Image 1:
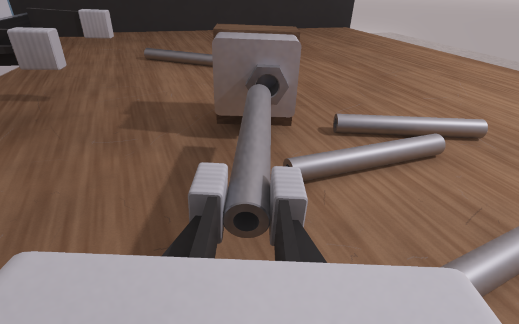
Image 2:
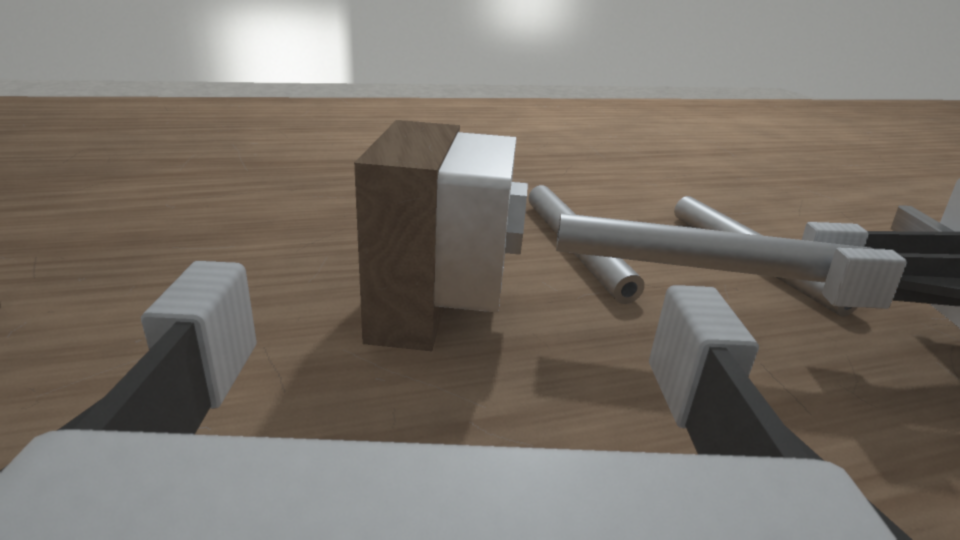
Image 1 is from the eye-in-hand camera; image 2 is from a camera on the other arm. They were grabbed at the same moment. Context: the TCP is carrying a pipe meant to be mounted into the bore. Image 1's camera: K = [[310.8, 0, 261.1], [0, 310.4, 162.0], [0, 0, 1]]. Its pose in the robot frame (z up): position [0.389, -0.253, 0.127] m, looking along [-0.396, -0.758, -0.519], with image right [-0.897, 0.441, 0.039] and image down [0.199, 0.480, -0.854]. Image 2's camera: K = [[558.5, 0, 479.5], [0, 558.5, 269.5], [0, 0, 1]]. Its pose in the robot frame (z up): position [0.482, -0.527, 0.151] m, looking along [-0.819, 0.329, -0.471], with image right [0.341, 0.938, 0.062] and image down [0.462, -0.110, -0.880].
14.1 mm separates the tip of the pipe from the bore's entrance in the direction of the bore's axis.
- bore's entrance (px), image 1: (267, 86)
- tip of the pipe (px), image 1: (259, 96)
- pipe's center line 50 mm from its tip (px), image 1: (255, 130)
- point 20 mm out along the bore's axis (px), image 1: (268, 96)
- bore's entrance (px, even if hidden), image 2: (524, 219)
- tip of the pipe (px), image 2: (558, 232)
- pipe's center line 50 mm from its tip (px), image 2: (687, 246)
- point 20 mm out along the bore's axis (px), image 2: (573, 223)
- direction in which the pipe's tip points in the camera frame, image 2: [-0.99, -0.12, 0.09]
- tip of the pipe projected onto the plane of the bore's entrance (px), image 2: (523, 229)
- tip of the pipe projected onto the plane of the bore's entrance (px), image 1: (258, 89)
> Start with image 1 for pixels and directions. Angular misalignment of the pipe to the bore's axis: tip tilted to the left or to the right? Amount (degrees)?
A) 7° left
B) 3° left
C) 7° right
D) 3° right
D
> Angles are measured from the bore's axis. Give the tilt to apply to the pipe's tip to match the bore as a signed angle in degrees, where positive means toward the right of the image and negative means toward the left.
-3°
